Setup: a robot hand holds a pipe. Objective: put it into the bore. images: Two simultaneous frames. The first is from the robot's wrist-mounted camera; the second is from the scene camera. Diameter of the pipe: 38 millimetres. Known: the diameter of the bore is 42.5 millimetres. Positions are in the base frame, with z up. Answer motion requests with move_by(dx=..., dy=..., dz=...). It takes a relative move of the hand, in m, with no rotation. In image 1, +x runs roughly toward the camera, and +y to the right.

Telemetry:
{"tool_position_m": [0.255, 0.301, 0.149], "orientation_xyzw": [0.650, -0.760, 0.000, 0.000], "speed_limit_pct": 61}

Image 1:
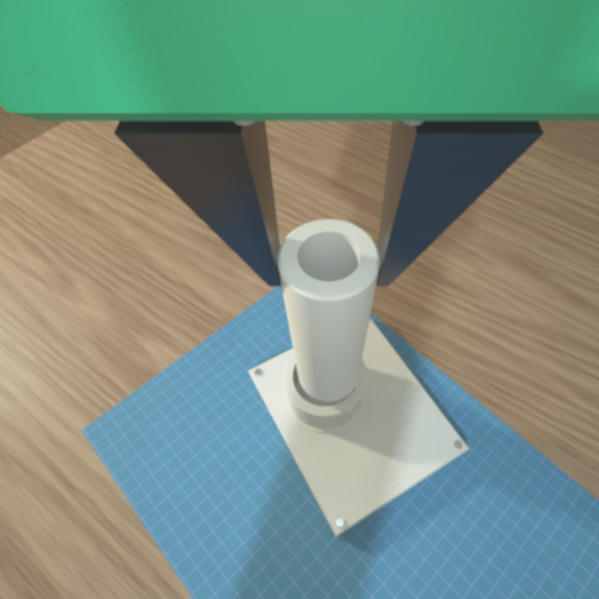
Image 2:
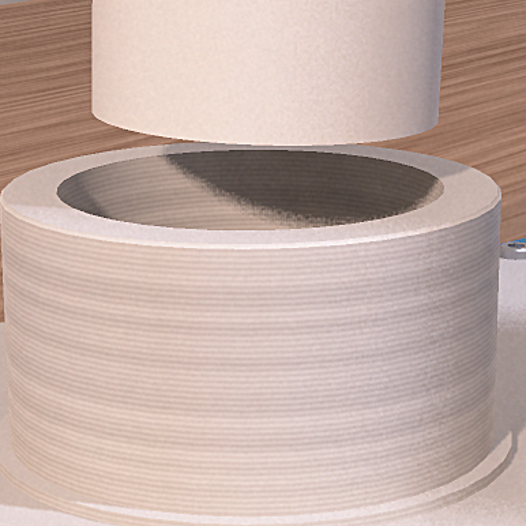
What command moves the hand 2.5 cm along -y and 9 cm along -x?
move_by(dx=-0.090, dy=-0.025, dz=0.000)
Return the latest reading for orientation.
[0.650, -0.760, 0.000, 0.000]
